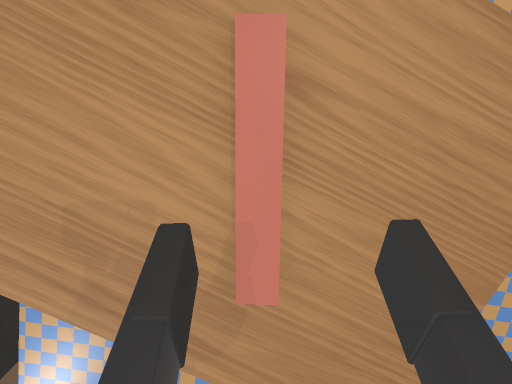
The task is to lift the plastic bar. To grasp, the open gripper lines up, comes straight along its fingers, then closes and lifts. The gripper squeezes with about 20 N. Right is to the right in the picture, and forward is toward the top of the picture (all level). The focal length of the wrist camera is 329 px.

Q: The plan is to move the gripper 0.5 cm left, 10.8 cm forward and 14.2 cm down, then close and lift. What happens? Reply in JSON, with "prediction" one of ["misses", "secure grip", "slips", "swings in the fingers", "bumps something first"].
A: {"prediction": "misses"}

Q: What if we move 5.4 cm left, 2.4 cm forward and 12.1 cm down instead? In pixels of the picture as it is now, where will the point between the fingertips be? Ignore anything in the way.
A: (189, 145)

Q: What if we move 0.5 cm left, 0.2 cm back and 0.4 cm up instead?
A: (273, 258)

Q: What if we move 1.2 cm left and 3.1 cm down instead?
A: (250, 220)

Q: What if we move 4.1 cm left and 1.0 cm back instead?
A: (161, 277)
